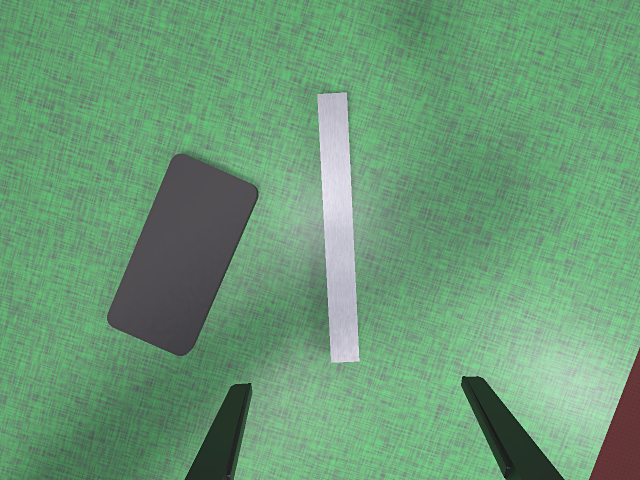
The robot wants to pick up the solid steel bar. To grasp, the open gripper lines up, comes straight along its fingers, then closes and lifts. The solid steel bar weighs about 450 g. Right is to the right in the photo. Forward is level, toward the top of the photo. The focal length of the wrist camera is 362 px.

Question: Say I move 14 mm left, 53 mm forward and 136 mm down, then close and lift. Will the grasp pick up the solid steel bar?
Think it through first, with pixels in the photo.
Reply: Open fingertips: (268, 234) and (376, 230)
Their height above the table: 9 mm
Way in: clear.
The fingers overlap it by 6 mm from their tips.
Width at the pads: 21 mm
Once gripped, the pads press on it head-on.
Weight: about 450 g
Center of mass: (338, 230)
The pads can hold that.
Answer: Yes.

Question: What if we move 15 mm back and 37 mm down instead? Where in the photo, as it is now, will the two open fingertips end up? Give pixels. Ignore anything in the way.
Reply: (267, 382) and (432, 377)
